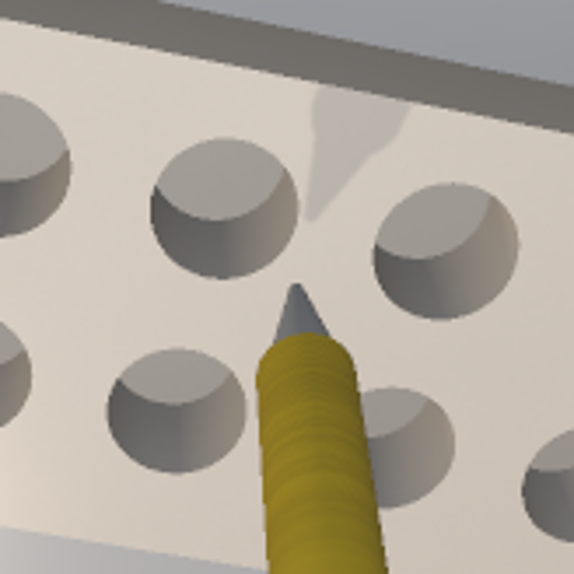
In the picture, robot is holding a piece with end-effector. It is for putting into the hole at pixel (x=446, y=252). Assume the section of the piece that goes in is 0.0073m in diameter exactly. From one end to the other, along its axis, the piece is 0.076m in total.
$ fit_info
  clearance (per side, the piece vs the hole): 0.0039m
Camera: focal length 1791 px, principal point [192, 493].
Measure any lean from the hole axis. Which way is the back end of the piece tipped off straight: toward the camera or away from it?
The back end is tipped away from the camera.

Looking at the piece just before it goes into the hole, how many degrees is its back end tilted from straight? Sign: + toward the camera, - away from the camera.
-2°

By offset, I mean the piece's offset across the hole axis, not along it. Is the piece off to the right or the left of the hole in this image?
The left

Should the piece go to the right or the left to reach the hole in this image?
The right

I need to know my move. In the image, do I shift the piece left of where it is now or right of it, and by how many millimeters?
Right of it, 15.3 mm

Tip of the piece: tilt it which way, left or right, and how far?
3° to the left

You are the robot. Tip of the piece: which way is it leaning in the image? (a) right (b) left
a

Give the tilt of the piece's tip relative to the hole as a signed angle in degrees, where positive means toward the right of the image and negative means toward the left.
+3°
